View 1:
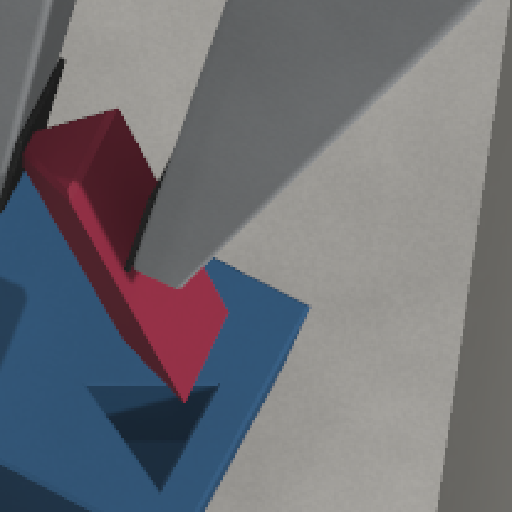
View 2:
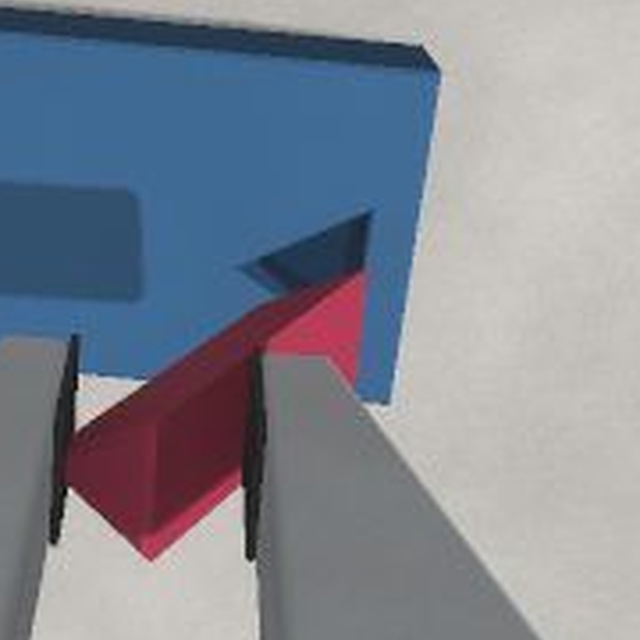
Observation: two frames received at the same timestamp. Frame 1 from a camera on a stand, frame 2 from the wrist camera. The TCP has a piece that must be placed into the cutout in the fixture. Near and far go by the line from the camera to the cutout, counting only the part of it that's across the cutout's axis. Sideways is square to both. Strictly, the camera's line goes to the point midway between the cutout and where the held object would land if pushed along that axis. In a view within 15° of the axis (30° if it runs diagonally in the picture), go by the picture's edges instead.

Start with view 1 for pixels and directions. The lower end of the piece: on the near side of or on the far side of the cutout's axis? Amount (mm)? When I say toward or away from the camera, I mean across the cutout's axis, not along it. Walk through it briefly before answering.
View 1: tip at (180, 355), cutout at (153, 419)
View 2: tip at (329, 317), cutout at (318, 277)
Let g be the gap along the axis, d the offset away from view 1's camera, and s the offset to the right in view 1
s ≈ 0.0 mm
In view 1 it looks 9.6 mm out along the axis: 0.45 g + 0.89 d = 9.6
In view 2 it looks 5.0 mm out along the axis: 0.3 g - 0.93 d + 0.21 s = 5.0
Solving: g = 19.5 mm, d = 0.9 mm
Final answer: 0.9 mm to the far side

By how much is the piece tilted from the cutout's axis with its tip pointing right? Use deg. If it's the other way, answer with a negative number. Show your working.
Tip at (180, 355)
50 mm back along its center line: (67, 153)
If it were straight, that would be at (247, 187)
The difference has a component of 181.2 px left
At about 7.76 px/mm, that's 181.2 / 7.76 = 23.4 mm
Its rear end leans asin(23.4 / 50) = 28° that way, so its tip points right
Final answer: 28

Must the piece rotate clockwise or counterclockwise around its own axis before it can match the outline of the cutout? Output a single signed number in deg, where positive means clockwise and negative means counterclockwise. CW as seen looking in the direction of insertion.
2

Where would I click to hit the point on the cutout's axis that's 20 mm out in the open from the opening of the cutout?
(178, 359)

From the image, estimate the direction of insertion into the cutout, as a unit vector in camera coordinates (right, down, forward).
[-0.04, 0.40, 0.91]

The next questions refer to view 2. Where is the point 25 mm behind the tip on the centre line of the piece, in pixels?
(235, 389)

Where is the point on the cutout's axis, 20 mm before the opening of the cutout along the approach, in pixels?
(329, 326)

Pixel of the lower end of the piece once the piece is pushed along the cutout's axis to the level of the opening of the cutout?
(319, 270)

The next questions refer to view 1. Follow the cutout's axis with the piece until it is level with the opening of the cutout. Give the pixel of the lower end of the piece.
(156, 414)

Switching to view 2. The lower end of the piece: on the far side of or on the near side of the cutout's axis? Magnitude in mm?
0.9 mm to the near side
